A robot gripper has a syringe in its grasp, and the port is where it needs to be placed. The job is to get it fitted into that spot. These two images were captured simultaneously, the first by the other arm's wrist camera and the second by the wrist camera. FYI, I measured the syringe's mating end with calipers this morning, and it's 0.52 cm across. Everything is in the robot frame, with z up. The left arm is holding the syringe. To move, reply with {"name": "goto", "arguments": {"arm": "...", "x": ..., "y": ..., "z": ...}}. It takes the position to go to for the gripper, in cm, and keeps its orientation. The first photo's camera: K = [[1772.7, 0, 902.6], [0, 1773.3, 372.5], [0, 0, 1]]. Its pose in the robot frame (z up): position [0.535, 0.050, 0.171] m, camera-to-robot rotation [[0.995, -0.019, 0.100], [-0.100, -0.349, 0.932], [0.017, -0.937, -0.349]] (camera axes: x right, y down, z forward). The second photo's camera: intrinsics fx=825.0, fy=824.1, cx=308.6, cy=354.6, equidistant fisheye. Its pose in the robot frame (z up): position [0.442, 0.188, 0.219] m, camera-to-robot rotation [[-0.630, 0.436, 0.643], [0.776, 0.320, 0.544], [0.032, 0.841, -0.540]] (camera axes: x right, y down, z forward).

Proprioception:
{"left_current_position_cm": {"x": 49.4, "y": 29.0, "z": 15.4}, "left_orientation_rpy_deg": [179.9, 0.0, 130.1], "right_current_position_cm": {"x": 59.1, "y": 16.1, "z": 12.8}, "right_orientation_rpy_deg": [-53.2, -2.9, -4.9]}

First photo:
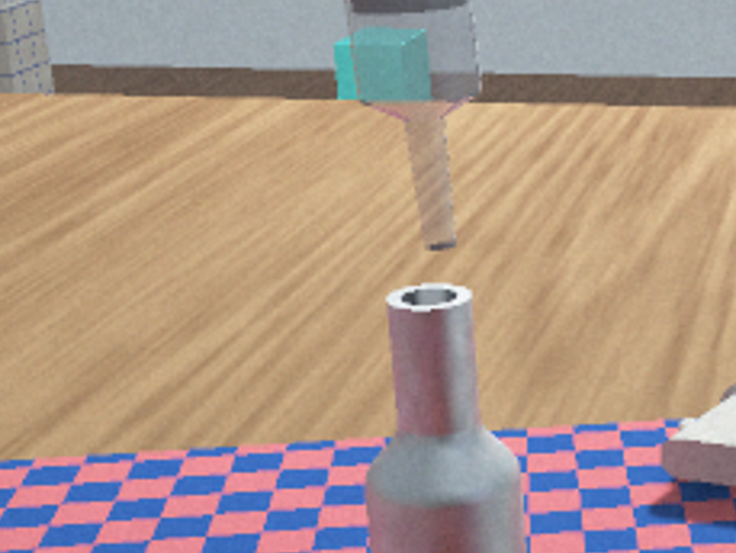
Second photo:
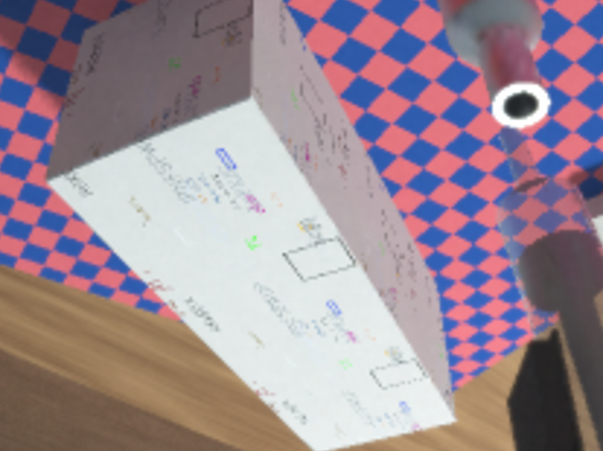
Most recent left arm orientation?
[179.9, 0.0, 130.1]

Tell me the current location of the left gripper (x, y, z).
{"x": 49.4, "y": 29.0, "z": 15.4}

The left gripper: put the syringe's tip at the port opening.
{"name": "goto", "arguments": {"arm": "left", "x": 49.1, "y": 29.3, "z": 14.6}}
